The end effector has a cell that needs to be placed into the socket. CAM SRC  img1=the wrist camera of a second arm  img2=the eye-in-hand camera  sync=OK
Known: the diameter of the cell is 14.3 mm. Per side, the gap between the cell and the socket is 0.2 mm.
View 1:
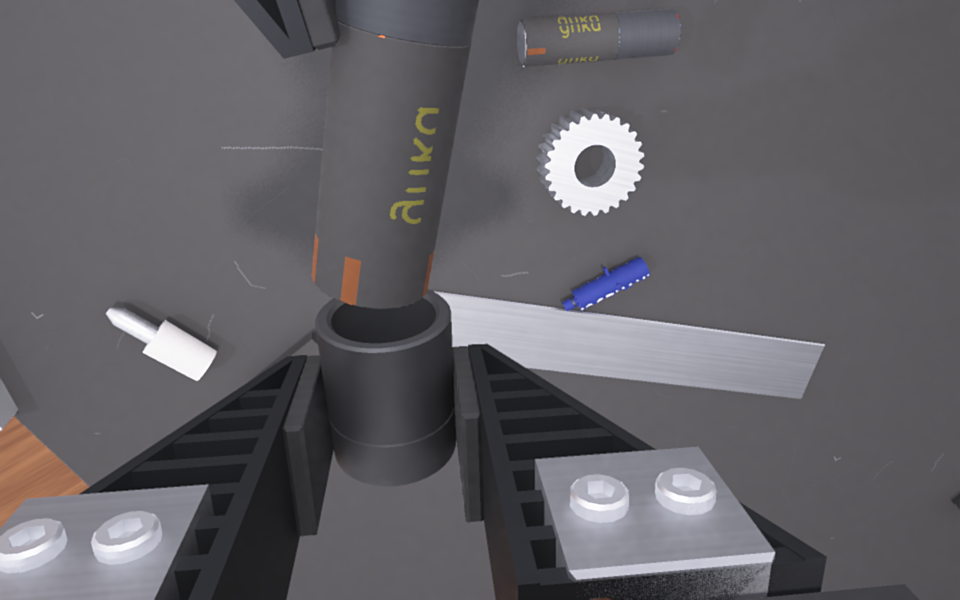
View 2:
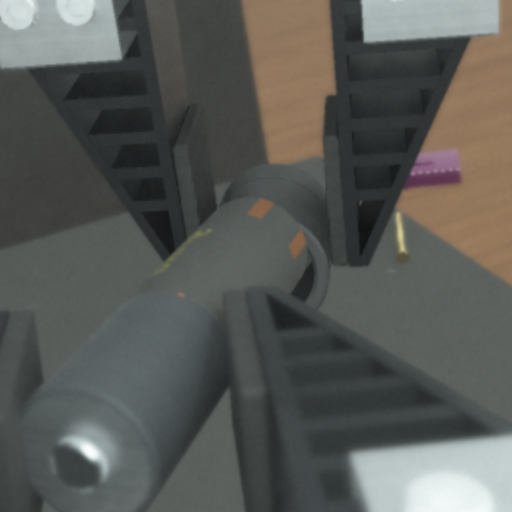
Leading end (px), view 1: [370, 281]
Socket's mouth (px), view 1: [383, 313]
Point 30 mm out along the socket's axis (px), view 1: [363, 95]
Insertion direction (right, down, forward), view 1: [0.01, 0.87, 0.49]
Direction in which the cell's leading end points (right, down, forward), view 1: [-0.19, 0.87, 0.46]
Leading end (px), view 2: [255, 247]
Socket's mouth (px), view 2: [262, 275]
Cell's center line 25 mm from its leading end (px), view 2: [186, 332]
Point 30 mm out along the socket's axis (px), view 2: [237, 379]
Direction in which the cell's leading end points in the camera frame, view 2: [0.31, -0.34, 0.89]
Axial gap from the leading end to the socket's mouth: 9.1 mm
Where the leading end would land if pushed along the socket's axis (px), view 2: [262, 223]
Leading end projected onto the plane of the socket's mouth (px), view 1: [376, 343]
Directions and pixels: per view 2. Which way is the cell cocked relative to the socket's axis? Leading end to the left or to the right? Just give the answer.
Right
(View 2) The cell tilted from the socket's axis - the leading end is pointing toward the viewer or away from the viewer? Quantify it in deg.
4° toward
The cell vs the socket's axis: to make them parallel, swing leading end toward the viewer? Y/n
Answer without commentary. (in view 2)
No
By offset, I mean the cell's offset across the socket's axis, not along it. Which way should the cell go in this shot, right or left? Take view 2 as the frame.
It should go right.
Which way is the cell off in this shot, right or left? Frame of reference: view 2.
It's off to the left.
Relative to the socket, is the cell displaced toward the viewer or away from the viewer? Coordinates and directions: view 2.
Toward the viewer
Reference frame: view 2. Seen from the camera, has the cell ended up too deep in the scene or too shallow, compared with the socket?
Too shallow
